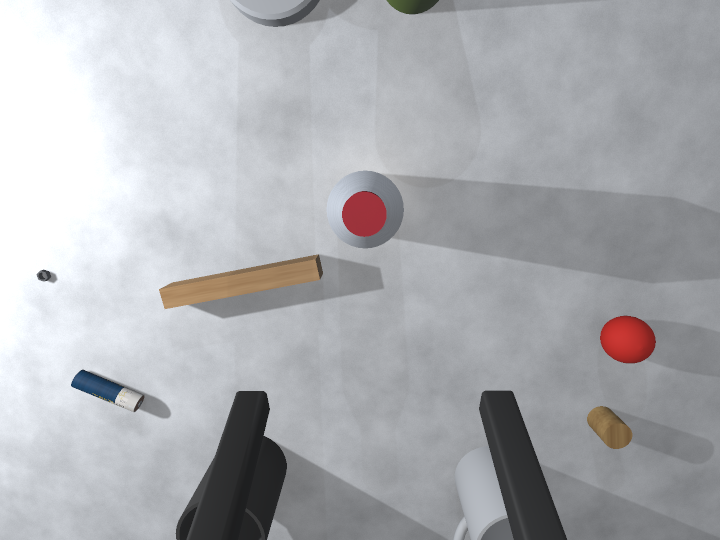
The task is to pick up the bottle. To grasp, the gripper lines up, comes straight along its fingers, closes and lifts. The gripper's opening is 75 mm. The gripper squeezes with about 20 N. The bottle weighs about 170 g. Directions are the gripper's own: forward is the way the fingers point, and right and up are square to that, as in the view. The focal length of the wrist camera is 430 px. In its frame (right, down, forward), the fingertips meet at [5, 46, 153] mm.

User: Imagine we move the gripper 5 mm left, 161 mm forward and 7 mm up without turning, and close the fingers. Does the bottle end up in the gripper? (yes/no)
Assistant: yes
